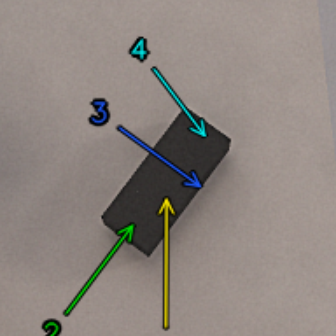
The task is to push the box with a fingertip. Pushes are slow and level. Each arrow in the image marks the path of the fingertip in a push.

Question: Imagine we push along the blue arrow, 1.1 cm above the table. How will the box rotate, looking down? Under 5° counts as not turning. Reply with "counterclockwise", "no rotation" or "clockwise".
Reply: clockwise
